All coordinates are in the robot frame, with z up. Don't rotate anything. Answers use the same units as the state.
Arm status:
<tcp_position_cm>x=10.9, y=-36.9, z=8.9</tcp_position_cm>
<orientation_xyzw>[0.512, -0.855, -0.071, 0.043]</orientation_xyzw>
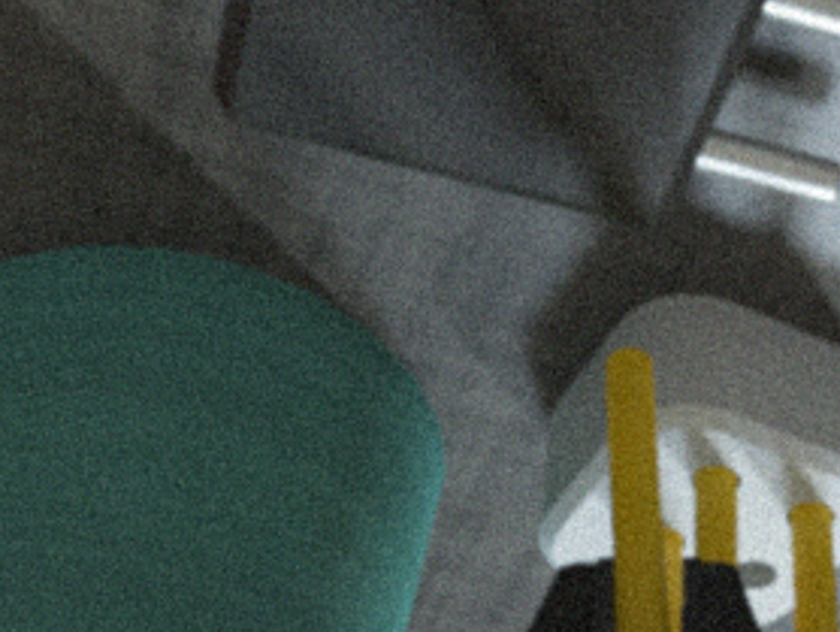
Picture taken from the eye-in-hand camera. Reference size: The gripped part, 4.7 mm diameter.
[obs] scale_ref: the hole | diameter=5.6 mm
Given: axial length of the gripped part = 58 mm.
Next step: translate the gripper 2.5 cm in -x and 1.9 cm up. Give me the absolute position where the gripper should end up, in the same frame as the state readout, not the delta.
x=8.4, y=-36.9, z=10.8
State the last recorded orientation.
[0.512, -0.855, -0.071, 0.043]
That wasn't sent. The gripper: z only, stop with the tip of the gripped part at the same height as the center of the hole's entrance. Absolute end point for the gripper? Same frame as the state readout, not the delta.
x=10.9, y=-36.9, z=8.9
